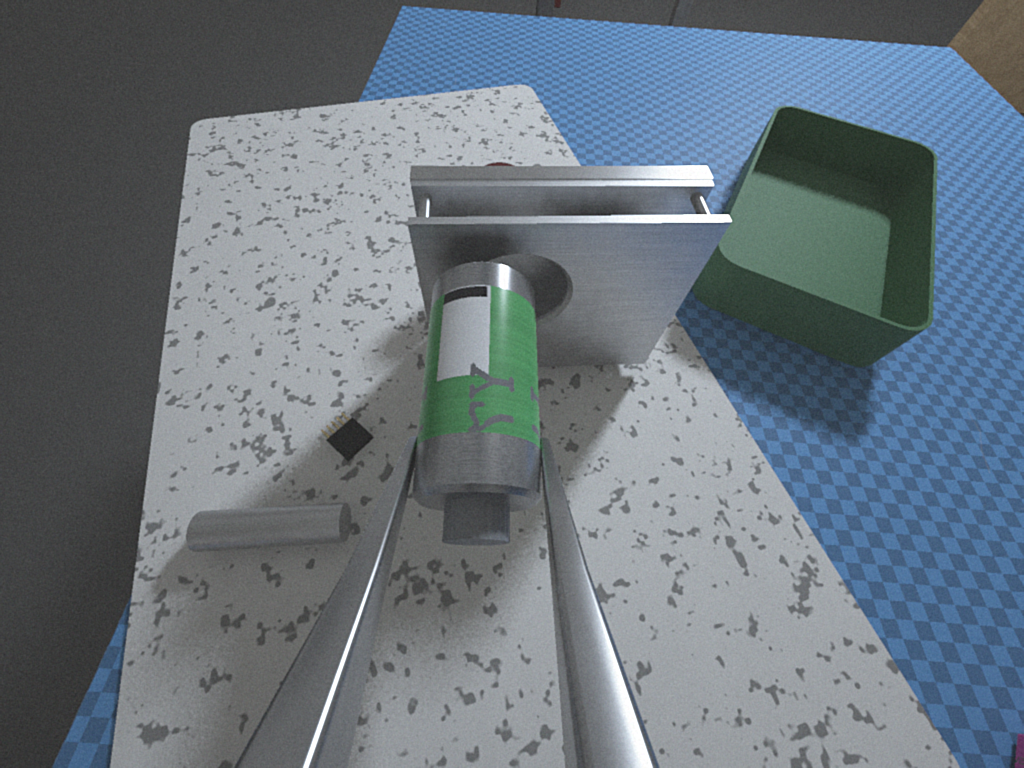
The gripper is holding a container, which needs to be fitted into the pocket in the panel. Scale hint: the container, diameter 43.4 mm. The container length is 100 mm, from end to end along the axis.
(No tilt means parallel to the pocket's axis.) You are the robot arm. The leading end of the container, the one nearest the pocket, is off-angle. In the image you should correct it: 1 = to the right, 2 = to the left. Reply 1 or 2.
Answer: 2
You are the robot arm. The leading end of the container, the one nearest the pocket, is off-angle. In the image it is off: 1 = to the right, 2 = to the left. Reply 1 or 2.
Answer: 1
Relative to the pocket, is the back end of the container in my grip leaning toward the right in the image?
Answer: No
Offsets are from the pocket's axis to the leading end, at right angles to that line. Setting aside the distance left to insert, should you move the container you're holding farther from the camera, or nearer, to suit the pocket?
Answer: Farther
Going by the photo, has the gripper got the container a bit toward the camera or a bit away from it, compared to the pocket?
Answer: A bit toward the camera, 15.9 mm.
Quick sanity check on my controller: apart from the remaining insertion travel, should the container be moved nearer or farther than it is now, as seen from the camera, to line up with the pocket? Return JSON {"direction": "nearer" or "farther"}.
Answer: {"direction": "farther"}
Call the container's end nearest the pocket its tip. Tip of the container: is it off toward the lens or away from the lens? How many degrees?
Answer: Toward the lens, 3°
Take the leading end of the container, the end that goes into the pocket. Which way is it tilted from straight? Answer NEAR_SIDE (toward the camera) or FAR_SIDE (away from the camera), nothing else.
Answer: NEAR_SIDE
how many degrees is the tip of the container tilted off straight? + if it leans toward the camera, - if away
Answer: +3°
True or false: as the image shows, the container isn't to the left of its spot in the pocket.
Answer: False
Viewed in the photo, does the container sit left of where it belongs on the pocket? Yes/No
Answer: Yes
